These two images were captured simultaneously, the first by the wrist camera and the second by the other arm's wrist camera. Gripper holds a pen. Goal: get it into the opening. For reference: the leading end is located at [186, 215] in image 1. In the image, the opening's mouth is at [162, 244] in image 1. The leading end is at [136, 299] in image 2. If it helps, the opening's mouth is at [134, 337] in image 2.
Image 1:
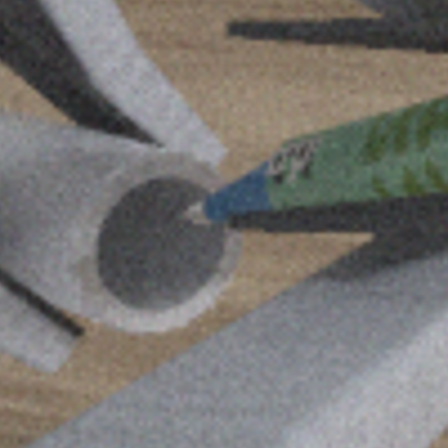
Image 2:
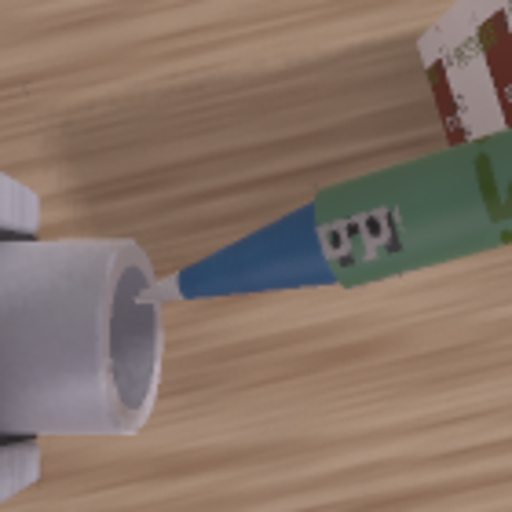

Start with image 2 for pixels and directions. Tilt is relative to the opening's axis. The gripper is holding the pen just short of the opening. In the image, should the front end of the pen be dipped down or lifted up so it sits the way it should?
up
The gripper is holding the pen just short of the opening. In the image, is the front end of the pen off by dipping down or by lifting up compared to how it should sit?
down
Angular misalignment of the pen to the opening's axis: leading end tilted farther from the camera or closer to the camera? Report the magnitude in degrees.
9 deg farther
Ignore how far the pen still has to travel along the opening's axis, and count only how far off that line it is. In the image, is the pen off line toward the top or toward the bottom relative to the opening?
Toward the top
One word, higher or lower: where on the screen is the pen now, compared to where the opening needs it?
higher
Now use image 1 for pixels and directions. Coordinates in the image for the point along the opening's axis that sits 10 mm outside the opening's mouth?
[218, 262]
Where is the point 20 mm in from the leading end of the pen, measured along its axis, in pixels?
[306, 185]
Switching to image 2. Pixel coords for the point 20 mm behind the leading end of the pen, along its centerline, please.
[330, 240]
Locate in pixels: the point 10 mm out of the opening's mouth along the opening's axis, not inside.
[237, 337]
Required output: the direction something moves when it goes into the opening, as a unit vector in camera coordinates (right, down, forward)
[-0.97, 0.00, 0.23]
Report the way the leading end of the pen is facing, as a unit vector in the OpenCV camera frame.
[-0.89, 0.25, 0.38]
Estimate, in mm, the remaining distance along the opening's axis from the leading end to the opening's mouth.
0 mm
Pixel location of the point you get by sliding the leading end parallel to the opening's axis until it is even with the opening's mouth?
[134, 299]
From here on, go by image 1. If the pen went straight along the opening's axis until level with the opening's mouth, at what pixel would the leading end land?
[184, 215]
